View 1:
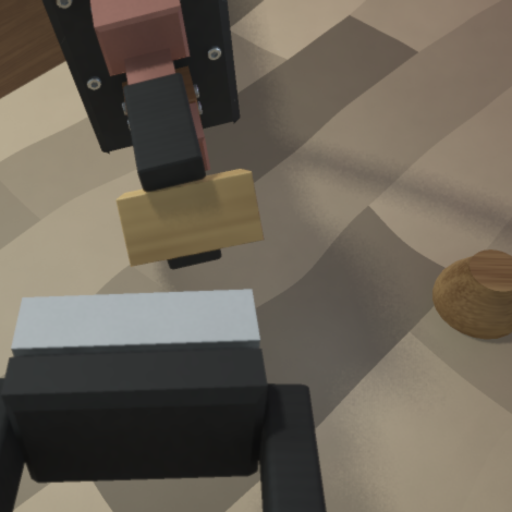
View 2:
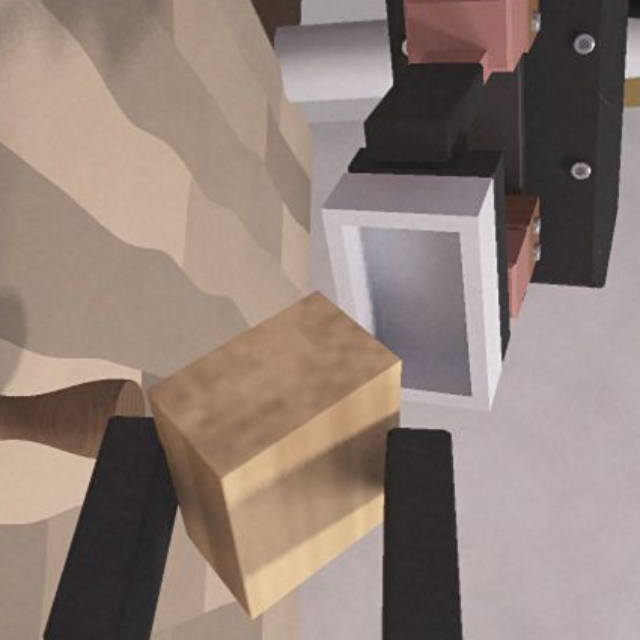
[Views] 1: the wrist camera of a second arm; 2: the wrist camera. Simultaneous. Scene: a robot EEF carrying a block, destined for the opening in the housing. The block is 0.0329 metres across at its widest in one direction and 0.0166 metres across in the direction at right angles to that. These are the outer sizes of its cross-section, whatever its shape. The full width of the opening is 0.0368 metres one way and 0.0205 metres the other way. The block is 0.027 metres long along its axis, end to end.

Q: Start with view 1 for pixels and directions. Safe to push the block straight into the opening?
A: No. Swing the block's back end 32.3° towards the camera, pivoting on its leading end. Roll it 9.6° counterclockwise, as seen from its back end. Move the block 11.3 mm left and 3.5 mm away from the camera. Then push it straight in.
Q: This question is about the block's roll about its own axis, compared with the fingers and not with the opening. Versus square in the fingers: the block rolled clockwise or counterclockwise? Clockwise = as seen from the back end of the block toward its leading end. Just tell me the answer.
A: Counterclockwise
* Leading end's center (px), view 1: x=190, y=219
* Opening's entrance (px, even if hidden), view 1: x=141, y=340
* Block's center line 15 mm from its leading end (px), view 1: x=189, y=213
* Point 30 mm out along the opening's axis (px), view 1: x=143, y=243
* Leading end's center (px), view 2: x=360, y=404
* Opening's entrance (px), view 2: x=409, y=314
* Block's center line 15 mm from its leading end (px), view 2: x=274, y=462
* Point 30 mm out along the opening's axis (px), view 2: x=358, y=435
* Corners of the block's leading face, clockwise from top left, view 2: x=318, y=289, x=402, y=359, x=398, y=508, x=328, y=439
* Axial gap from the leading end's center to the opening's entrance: 34.3 mm
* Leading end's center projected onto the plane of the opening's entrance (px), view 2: x=421, y=264
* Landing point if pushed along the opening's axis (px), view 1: x=197, y=327
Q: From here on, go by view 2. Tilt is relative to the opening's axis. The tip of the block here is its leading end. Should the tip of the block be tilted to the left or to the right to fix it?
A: The tip should be tilted to the left.
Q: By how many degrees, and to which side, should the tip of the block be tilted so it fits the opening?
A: 29.6° to the left
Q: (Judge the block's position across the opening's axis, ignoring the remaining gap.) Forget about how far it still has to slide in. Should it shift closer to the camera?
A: No
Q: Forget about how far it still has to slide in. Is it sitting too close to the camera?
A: Yes
